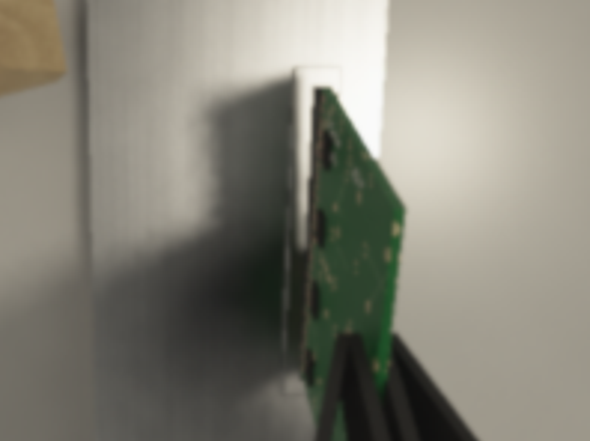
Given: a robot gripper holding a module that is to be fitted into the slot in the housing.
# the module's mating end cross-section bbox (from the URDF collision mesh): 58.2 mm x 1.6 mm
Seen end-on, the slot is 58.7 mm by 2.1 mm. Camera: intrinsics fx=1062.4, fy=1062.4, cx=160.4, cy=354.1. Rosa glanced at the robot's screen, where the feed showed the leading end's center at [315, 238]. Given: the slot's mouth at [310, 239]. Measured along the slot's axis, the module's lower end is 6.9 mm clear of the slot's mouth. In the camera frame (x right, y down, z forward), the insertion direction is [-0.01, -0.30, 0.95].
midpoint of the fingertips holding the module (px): [362, 360]
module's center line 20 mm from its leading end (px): [331, 282]
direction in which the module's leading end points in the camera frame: [-0.01, -0.48, 0.88]
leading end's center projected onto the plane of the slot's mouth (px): [309, 231]

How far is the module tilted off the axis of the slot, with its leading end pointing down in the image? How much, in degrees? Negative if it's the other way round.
-11

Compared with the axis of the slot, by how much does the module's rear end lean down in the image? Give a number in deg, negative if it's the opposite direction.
11

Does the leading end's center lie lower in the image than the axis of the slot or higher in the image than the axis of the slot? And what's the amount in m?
higher, 0.002 m

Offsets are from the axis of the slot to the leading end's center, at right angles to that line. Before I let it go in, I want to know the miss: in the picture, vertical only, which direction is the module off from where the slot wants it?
Up
